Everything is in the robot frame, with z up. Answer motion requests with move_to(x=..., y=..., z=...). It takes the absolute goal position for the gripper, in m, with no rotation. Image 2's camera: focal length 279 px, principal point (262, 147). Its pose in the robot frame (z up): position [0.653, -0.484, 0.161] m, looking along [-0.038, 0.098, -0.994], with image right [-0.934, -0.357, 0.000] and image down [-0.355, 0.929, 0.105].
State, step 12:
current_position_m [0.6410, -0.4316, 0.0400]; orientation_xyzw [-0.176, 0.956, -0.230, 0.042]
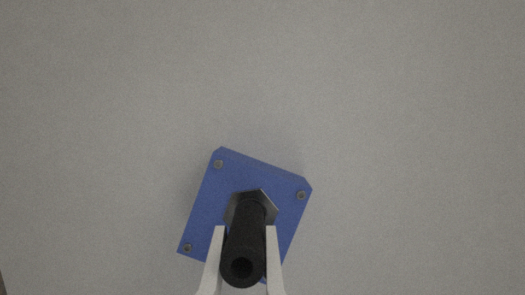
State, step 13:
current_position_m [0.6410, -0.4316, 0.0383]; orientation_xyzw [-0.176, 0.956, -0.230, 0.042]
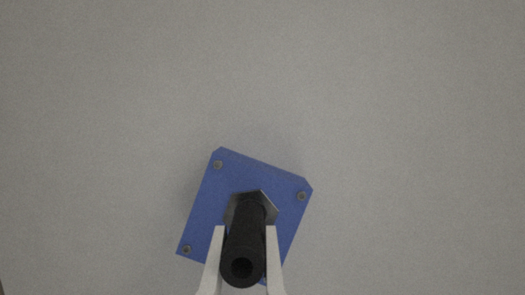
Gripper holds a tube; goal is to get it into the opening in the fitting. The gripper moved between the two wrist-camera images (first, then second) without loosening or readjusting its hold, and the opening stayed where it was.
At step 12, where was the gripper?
[0.6410, -0.4316, 0.0400]
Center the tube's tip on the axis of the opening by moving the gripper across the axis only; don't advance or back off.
move_to(x=0.6398, y=-0.4299, z=0.0383)
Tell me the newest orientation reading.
[-0.176, 0.956, -0.230, 0.042]
